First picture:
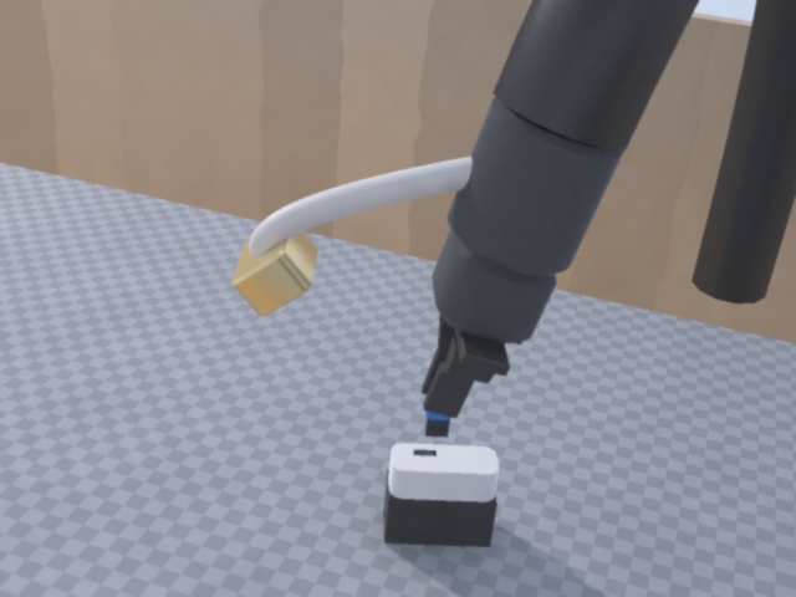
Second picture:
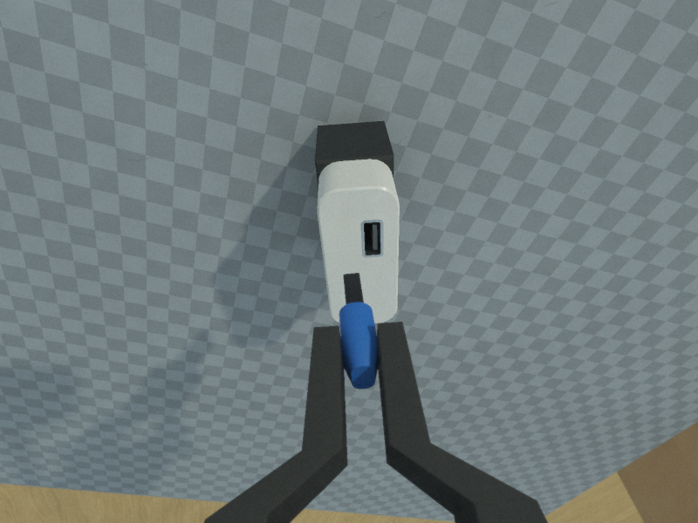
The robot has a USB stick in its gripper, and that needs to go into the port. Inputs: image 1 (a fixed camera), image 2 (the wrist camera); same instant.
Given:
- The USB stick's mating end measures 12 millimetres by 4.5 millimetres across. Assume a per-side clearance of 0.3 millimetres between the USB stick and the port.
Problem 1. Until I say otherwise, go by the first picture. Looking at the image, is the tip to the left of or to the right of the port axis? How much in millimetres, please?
Right, 4.9 mm

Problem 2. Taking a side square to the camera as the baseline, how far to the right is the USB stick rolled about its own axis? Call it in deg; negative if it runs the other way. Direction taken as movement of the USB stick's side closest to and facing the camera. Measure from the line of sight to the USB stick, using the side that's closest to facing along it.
8

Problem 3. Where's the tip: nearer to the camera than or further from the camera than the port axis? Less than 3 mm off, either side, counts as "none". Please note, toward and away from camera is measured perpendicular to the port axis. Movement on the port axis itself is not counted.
Nearer

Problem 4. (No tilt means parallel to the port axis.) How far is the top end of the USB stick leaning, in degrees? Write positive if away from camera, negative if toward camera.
+3°

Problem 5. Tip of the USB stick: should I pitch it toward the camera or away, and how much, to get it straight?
Away, 3°
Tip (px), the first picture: x=436, y=434
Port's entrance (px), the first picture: x=424, y=452
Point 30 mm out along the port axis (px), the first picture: x=430, y=407
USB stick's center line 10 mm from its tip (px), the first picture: x=438, y=418
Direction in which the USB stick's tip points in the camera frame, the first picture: [-0.08, 0.89, 0.45]
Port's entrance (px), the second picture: x=372, y=239
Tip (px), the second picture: x=352, y=288
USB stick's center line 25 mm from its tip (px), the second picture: x=361, y=361
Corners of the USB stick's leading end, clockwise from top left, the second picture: x=343, y=273, x=359, y=272, x=361, y=303, x=345, y=304
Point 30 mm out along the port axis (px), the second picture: x=381, y=308
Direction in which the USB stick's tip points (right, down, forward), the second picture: [-0.08, -0.62, 0.78]
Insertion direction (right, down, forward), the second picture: [-0.03, -0.63, 0.78]
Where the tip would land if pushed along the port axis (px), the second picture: x=350, y=250
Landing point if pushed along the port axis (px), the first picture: x=433, y=461

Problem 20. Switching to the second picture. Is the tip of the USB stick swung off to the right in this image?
No.

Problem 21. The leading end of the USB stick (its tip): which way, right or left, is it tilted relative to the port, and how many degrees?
Left, 3°

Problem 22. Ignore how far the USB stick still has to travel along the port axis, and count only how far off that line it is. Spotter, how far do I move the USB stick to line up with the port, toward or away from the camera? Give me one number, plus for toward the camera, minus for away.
+3.7 mm

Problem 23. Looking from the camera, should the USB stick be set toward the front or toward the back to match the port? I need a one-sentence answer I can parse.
It should be set toward the front.

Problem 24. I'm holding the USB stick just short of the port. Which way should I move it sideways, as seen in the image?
Right.
